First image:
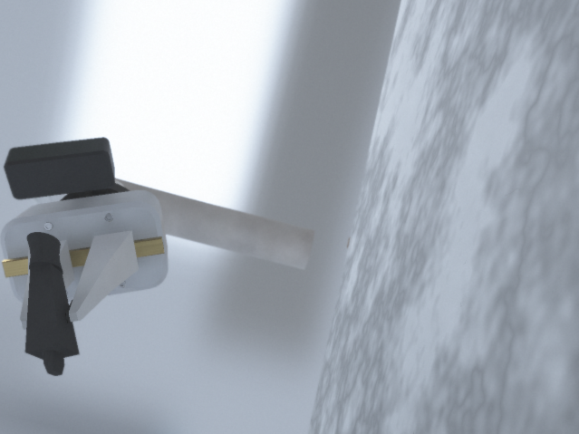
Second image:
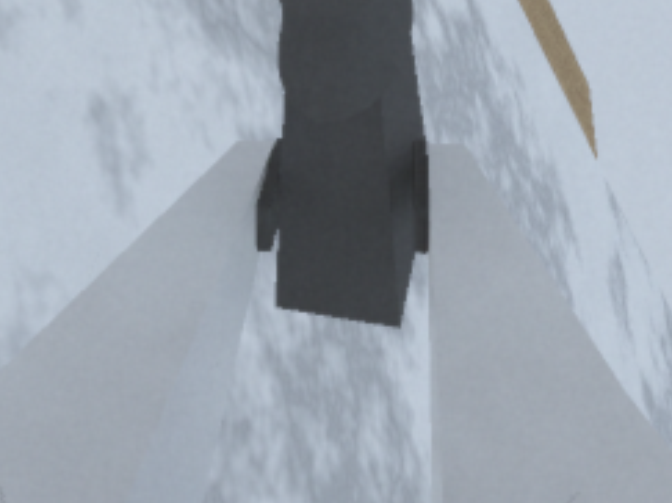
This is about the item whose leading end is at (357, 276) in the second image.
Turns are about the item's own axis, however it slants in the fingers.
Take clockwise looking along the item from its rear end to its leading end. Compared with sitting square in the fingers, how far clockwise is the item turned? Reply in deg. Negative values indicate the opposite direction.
9
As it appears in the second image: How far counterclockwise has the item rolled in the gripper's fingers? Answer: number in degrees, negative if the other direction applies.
-9
